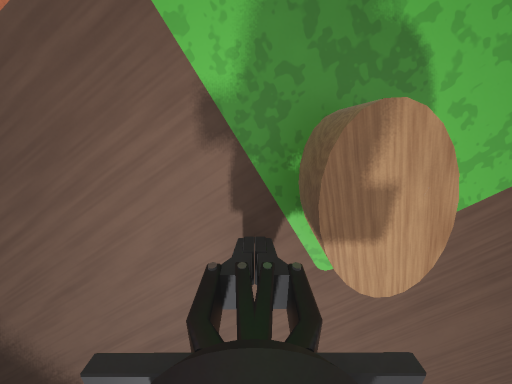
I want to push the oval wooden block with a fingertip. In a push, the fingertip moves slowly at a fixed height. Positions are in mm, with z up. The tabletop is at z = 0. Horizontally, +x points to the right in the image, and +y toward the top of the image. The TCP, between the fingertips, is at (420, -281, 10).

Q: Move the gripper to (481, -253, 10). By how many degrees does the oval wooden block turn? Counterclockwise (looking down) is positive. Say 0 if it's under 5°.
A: 35
